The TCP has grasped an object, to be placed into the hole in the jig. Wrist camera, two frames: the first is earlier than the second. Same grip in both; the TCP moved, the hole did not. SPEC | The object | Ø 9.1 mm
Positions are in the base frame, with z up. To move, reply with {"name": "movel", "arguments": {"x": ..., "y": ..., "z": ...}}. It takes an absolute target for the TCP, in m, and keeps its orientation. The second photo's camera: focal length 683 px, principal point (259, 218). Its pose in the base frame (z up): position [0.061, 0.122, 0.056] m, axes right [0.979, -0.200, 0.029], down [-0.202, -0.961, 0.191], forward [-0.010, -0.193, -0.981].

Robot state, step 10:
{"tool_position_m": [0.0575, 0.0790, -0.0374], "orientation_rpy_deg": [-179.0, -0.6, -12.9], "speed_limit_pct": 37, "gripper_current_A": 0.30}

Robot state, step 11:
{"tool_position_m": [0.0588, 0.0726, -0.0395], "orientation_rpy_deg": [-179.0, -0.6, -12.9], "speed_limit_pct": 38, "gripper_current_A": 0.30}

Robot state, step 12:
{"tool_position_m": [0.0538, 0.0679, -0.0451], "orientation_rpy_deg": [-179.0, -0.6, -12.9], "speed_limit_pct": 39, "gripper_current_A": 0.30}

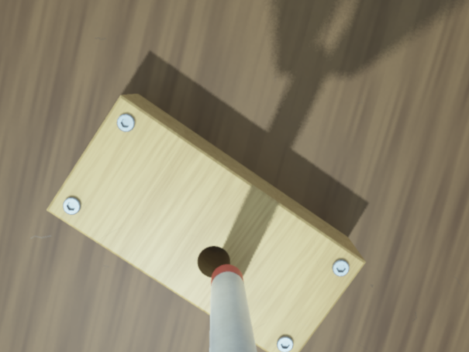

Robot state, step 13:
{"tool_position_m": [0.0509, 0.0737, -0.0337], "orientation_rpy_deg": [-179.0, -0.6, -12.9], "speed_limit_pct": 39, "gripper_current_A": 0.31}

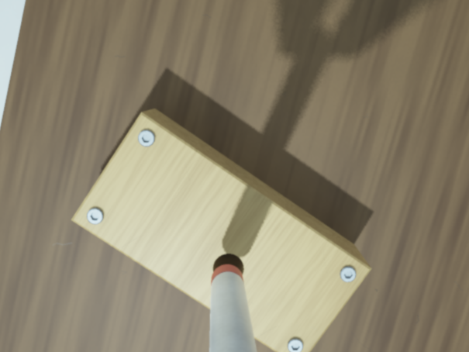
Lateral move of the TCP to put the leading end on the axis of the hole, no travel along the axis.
{"name": "movel", "arguments": {"x": 0.0507, "y": 0.0723, "z": -0.0337}}

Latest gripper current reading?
0.31 A

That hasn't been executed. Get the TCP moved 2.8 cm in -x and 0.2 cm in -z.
{"name": "movel", "arguments": {"x": 0.0229, "y": 0.0737, "z": -0.0357}}

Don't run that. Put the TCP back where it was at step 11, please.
{"name": "movel", "arguments": {"x": 0.0588, "y": 0.0726, "z": -0.0395}}
